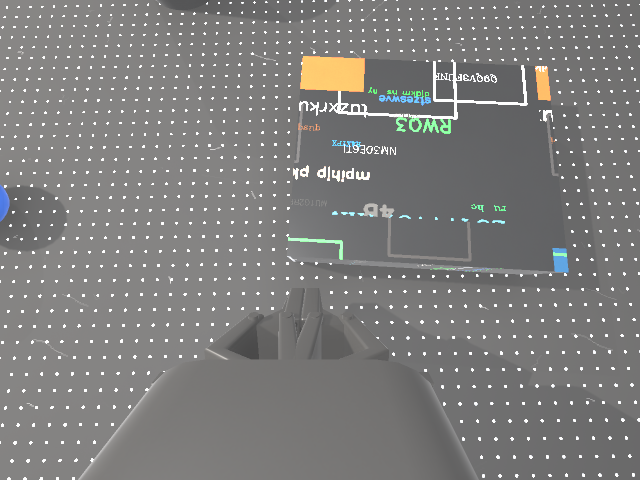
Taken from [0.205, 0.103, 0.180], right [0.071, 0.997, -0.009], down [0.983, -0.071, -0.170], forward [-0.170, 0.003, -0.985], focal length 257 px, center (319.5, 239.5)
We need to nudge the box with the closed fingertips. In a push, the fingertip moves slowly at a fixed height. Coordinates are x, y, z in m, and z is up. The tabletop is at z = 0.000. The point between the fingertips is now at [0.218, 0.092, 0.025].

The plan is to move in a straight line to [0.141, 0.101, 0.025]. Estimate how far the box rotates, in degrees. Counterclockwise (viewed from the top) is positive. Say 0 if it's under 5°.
-24

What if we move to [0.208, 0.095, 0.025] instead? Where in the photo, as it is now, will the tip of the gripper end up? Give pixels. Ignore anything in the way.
[309, 289]
